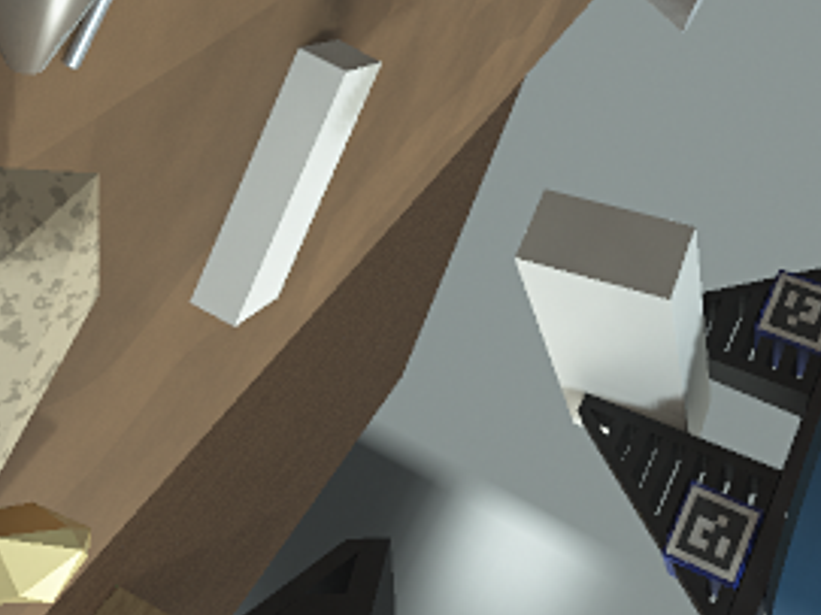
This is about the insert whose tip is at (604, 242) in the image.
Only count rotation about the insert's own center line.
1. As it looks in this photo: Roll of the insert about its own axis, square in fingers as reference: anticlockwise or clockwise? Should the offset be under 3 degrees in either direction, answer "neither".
anticlockwise
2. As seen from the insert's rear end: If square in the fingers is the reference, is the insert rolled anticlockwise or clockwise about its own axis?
clockwise
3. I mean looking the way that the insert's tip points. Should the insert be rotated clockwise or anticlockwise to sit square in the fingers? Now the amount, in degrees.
anticlockwise, 6 degrees
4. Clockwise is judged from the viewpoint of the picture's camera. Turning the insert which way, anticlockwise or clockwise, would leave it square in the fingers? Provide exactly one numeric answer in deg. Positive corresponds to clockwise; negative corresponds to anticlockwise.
+6
